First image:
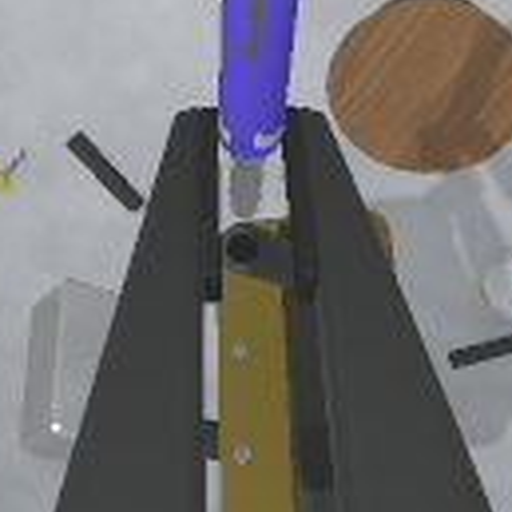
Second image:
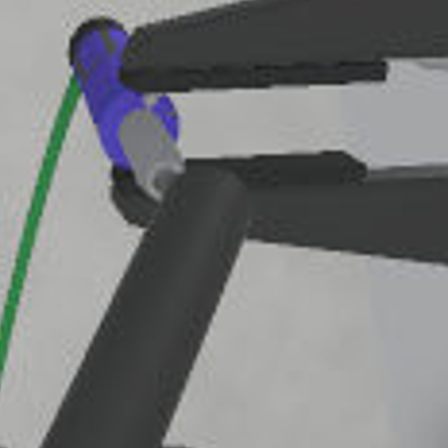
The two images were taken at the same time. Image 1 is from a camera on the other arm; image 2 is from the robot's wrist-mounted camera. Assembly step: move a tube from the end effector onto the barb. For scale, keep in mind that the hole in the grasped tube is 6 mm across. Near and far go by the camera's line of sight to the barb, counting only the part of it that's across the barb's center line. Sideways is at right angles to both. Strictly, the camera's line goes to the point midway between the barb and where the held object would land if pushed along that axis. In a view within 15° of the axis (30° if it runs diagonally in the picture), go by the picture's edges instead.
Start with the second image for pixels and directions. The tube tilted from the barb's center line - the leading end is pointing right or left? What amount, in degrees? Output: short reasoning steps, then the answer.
Leading end at (208, 204)
30 mm back along its center line: (118, 408)
If it were straight, that would be at (278, 325)
The difference has a component of 184.3 px left
At about 12.2 px/mm, that's 184.3 / 12.2 = 15.1 mm
Its tail end leans asin(15.1 / 30) = 30° that way, so its leading end points right
Answer: 30 degrees right
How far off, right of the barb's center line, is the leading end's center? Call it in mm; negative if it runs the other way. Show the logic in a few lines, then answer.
Leading end at (208, 204), barb at (165, 180)
Gap along the axis ≈ 8.3 mm
Pushed straight on, it lands at (194, 180)
Its miss has a component of 24.9 px right
Scale that way ≈ 9.56 px/mm
Offset = 24.9 / 9.56 = 2.6 mm
Answer: 2.6
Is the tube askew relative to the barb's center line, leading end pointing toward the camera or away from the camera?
toward
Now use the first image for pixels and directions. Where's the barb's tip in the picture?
(244, 208)
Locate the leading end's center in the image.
(242, 248)
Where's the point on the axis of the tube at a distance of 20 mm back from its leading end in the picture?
(270, 258)
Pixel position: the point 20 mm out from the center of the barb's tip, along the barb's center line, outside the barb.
(239, 264)
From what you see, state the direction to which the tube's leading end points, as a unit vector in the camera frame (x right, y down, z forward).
[-0.33, -0.27, -0.90]
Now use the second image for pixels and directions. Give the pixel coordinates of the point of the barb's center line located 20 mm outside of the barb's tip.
(198, 244)
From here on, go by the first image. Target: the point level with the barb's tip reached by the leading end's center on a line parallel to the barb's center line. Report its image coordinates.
(244, 223)
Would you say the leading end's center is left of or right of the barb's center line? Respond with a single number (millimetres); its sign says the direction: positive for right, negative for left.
0.3
